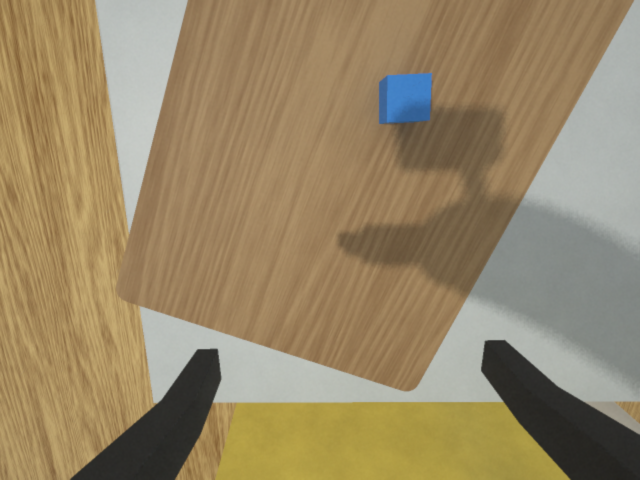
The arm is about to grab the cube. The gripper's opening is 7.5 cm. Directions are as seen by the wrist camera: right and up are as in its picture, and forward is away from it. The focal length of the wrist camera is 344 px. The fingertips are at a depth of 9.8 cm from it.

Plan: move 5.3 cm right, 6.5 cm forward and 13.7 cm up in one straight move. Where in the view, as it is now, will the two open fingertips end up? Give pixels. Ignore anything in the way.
[373, 24] and [530, 22]

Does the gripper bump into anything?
No.

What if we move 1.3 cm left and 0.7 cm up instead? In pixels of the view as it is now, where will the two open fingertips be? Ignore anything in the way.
[175, 340] and [438, 332]

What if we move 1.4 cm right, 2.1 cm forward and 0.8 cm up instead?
[277, 318] and [493, 311]

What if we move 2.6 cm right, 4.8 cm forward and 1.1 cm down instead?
[314, 349] and [491, 343]

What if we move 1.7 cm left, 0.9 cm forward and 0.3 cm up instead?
[175, 343] and [415, 336]

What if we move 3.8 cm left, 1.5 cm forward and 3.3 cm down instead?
[117, 448] and [346, 440]

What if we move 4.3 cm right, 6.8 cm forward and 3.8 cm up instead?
[350, 233] and [505, 229]

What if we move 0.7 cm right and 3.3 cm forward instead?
[263, 333] and [460, 327]
